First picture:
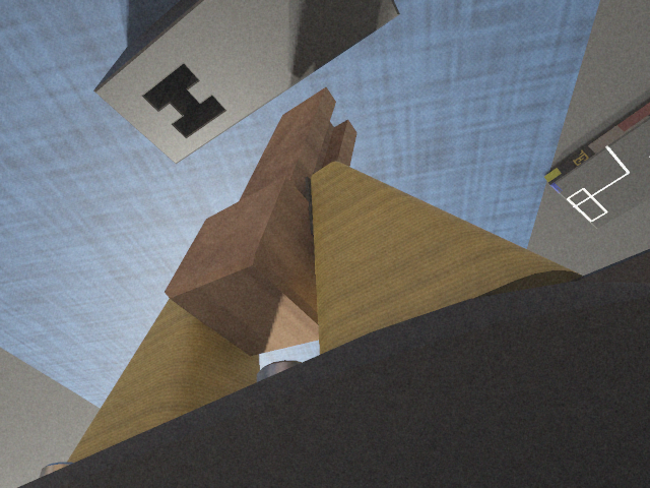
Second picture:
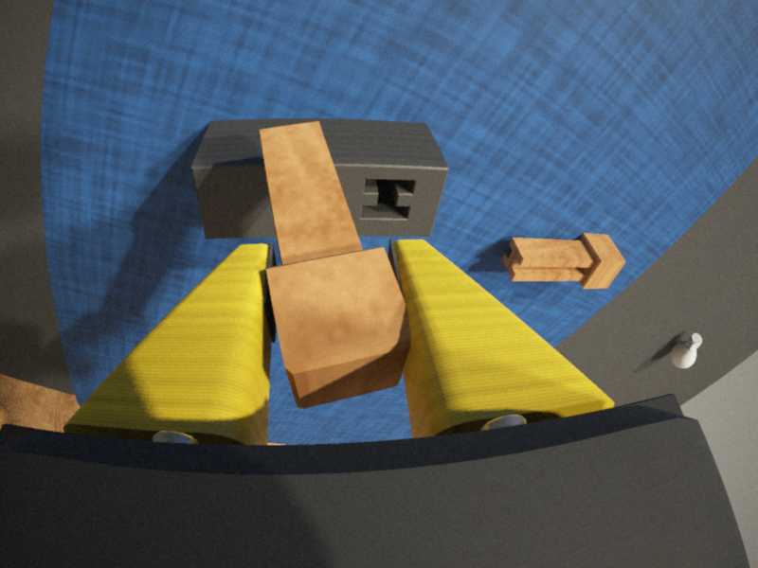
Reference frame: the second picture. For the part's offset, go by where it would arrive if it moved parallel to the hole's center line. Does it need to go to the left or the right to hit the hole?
right

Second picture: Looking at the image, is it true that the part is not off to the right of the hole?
Yes

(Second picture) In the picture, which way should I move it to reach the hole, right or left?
right

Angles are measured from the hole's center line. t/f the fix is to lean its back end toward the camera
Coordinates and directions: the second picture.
true

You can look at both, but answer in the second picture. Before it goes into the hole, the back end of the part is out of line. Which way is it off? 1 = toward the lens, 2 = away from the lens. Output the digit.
2

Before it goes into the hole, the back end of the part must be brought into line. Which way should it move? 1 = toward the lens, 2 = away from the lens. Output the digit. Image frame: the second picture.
1

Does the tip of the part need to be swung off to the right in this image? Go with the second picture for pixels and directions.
Yes.

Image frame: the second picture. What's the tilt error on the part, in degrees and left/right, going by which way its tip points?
8.5° left

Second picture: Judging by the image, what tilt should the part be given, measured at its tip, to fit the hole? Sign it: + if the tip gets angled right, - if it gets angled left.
8.5°

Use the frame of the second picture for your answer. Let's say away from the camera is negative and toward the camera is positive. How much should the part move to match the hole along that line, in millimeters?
-29 mm

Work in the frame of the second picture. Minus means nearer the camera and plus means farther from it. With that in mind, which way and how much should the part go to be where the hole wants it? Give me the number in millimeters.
+29 mm

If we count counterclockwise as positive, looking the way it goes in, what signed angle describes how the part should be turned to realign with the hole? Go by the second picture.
-3.4°

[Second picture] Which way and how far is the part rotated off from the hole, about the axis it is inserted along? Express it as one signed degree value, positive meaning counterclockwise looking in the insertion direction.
+3.4°
